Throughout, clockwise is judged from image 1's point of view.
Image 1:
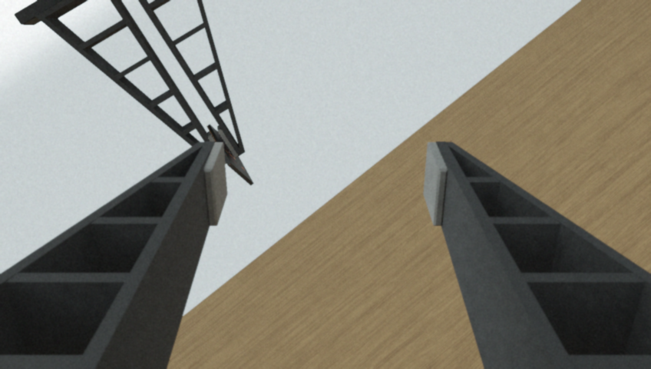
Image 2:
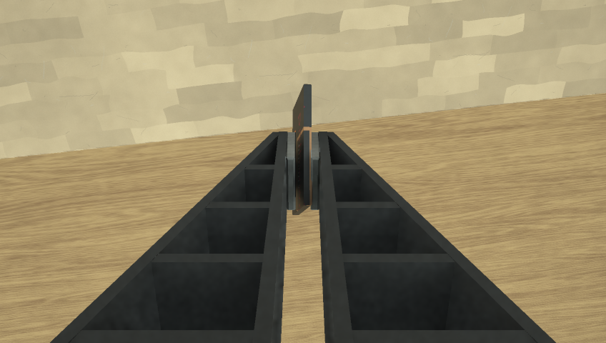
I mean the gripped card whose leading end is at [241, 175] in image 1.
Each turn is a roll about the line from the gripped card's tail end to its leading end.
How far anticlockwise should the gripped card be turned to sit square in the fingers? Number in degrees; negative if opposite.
-8
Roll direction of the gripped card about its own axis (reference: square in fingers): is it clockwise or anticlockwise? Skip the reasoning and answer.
Anticlockwise
